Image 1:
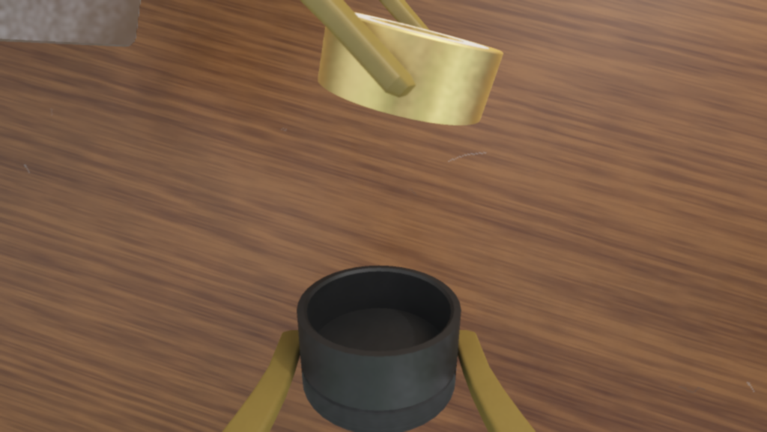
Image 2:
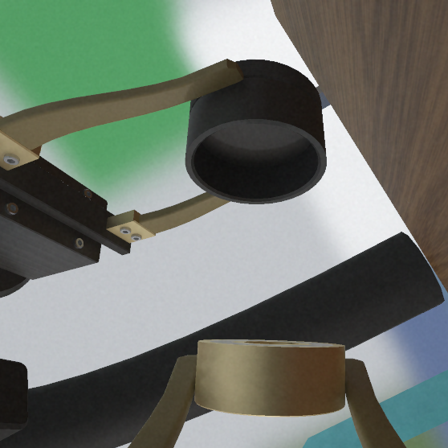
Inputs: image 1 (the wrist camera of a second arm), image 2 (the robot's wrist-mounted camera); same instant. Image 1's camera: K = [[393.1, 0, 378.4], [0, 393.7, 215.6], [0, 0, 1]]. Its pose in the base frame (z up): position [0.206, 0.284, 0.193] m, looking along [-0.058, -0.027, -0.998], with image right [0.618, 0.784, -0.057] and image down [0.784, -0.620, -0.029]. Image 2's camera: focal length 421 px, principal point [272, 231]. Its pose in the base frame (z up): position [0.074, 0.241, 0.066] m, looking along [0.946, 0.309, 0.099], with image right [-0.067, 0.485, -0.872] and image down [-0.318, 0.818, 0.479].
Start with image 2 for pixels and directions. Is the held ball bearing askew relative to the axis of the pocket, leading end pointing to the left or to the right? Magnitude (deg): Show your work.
Leading end at [271, 342]
10 mm back along its center line: [270, 379]
If it were straight, that would be at [272, 379]
The difference has a component of 1.6 px to the left
At about 3.55 px/mm, that's 1.6 / 3.55 = 0.5 mm
Its tail end leans asin(0.5 / 10) = 3° that way, so its leading end points to the right
Answer: 3 degrees right

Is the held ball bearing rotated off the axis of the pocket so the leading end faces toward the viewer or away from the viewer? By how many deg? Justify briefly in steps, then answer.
If it were straight, the held ball bearing would be seen about 77° from end-on
It's seen about 92° from end-on
Its tail end leans 92 - 77 = 15° away from the viewer, so its leading end points toward the viewer
Answer: 15 degrees toward

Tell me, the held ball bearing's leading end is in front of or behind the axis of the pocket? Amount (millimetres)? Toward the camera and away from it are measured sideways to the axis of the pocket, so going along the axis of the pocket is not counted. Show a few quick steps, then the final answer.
Image 2: leading end at [271, 342], pocket at [256, 168]
Image 1: leading end at [400, 96], pocket at [378, 302]
Let g be the gap along the axis, d the offset away from image 2's camera, and s the offset to the right in image 2
s ≈ 4.3 mm
In image 2 it looks 50.0 mm out along the axis: 0.81 g + 0.59 d - 0.01 s = 50.0
In image 1 it looks 5.4 mm across the axis (right is positive): 0.92 d + 0.4 s = 5.4
Solving: g = 58.9 mm, d = 4.0 mm
Answer: 4.0 mm behind
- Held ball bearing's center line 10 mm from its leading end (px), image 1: [410, 55]
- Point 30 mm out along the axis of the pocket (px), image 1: [378, 207]
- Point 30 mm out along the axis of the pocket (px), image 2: [256, 246]
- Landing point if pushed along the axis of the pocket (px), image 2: [268, 174]
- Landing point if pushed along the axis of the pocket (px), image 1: [396, 298]

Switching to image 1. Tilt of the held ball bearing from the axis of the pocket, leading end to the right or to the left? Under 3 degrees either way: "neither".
Left

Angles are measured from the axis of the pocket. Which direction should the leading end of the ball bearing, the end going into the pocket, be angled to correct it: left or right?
right
